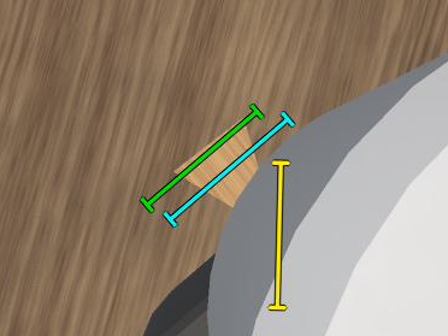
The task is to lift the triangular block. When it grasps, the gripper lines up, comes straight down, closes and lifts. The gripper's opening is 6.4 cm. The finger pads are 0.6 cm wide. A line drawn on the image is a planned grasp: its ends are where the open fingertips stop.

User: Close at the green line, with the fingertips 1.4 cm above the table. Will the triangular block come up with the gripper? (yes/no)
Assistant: yes
